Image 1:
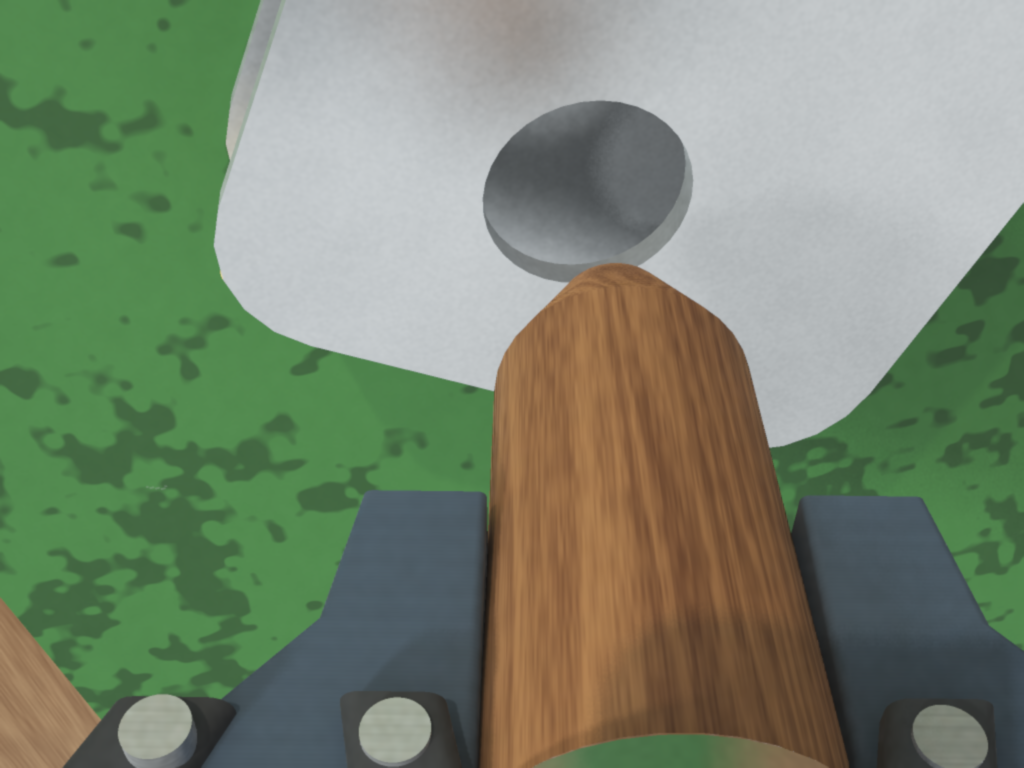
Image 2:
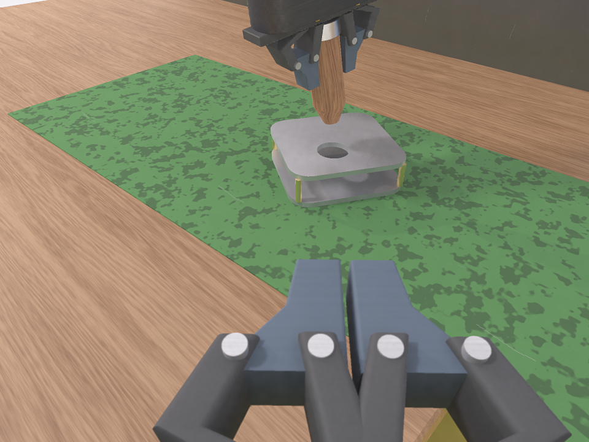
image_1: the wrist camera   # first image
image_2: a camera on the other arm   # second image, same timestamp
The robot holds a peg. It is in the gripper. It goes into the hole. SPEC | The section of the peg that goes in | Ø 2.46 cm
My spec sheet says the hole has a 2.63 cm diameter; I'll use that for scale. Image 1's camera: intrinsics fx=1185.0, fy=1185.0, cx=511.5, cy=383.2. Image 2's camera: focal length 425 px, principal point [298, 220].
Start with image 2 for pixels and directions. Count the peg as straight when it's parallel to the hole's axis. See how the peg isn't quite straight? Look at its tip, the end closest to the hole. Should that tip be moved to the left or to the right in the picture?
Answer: Left
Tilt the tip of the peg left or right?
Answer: Left
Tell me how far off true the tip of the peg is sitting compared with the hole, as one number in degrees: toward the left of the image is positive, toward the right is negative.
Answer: -9°
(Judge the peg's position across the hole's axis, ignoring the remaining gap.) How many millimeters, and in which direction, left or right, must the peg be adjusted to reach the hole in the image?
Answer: 2.7 mm, right
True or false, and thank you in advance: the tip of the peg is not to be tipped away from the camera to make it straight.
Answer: True
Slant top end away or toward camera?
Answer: away
